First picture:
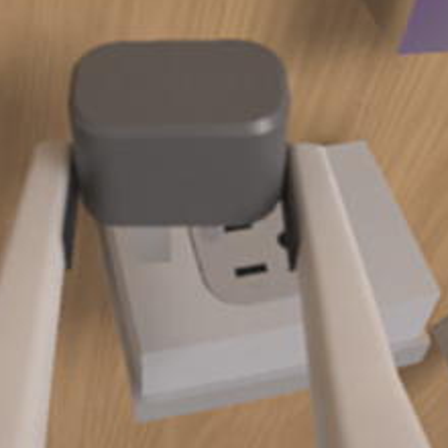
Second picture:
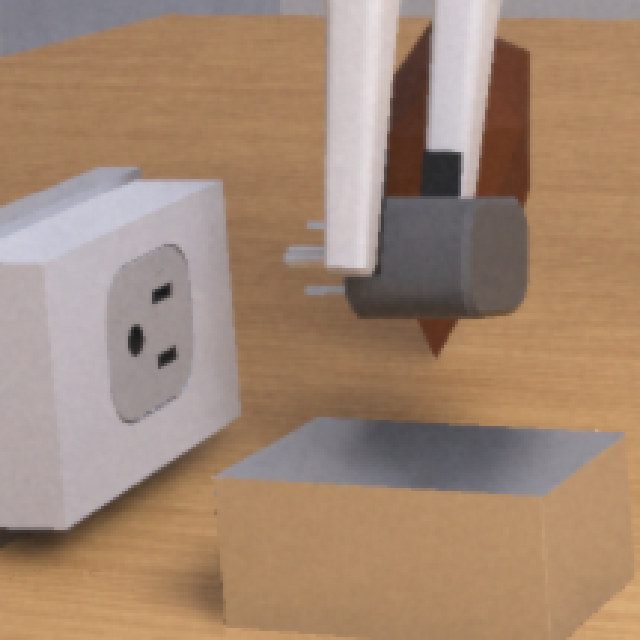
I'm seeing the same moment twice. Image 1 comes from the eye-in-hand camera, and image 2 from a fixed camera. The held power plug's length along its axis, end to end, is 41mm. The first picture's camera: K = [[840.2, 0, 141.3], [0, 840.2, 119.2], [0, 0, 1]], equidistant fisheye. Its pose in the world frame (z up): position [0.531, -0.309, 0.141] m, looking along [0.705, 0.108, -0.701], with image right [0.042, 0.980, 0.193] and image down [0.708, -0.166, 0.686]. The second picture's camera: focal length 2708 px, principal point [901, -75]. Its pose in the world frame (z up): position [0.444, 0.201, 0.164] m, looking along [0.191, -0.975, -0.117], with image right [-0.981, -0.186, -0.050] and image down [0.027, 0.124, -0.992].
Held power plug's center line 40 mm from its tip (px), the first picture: [178, 84]
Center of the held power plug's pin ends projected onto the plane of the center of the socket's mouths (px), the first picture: [178, 293]
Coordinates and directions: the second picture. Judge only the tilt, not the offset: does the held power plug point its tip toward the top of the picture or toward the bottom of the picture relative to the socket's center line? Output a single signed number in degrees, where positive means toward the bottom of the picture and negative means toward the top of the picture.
0.7
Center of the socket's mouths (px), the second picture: [151, 332]
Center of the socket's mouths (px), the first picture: [265, 244]
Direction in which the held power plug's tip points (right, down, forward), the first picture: [0.05, 0.71, 0.71]
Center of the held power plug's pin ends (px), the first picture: [181, 234]
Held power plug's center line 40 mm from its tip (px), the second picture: [495, 256]
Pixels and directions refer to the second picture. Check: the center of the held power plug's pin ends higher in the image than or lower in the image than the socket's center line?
Higher
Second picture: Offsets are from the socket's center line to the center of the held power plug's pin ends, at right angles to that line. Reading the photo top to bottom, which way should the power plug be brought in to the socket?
Toward the bottom
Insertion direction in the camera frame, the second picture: [-0.97, 0.02, 0.23]
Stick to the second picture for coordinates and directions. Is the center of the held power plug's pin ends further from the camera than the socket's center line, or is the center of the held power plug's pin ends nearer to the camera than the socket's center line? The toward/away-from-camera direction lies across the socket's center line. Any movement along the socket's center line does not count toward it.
Further
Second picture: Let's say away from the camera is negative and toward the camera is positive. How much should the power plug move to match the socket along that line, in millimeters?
+19.2 mm
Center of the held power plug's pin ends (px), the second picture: [300, 257]
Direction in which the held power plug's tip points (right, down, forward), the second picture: [-0.98, 0.03, 0.19]
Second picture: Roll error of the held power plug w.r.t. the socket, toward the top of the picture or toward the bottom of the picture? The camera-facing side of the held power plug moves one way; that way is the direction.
Up
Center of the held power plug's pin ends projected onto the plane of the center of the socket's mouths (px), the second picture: [202, 257]
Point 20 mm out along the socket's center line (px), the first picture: [275, 186]
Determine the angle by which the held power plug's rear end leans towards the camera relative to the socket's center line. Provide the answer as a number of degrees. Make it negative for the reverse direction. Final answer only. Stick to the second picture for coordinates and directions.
-2.4
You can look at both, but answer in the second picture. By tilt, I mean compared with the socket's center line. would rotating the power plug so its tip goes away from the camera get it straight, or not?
yes
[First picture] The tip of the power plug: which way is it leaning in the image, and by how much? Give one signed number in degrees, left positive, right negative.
-2.3°
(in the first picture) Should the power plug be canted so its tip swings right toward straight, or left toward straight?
Left
